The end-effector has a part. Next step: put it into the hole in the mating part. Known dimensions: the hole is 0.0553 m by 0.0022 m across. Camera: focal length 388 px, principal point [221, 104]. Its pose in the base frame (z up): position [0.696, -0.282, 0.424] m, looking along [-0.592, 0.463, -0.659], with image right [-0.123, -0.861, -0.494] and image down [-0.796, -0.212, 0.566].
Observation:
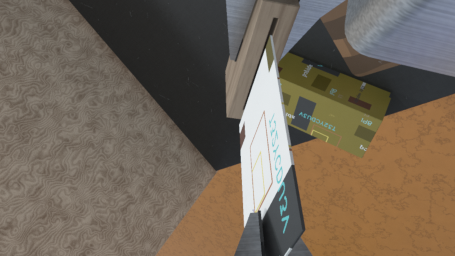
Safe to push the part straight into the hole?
Not yet. Move the part 3.1 mm right. Then push it straight in.

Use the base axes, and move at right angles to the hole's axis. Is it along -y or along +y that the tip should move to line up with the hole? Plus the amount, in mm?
2.7 mm -y

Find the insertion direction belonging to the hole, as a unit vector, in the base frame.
[0.11, 0.49, -0.86]

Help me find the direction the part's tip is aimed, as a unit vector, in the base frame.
[0.12, 0.48, -0.87]

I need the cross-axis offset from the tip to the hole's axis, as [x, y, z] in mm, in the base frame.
[0.4, -2.7, -1.5]

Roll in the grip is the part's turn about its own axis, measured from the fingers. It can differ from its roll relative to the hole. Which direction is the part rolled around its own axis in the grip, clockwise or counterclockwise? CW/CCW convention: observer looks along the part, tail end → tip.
Clockwise

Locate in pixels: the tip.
[254, 84]

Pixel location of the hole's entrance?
[259, 69]

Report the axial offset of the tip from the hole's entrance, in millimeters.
10.3

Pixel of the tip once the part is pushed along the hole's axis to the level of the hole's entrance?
[252, 70]
